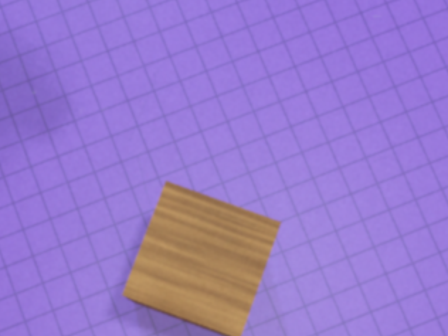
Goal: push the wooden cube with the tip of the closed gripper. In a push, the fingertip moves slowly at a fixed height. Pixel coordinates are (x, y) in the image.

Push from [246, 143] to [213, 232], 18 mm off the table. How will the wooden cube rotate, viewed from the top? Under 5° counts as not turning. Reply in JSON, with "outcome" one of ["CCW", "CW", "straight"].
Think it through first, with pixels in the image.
In the image, it goes mostly down.
The center of mass is at [200, 266].
The push's line passes through the center of mass.
Pushing down, through the center of mass, slides it with almost no turn.
Answer: {"outcome": "straight"}
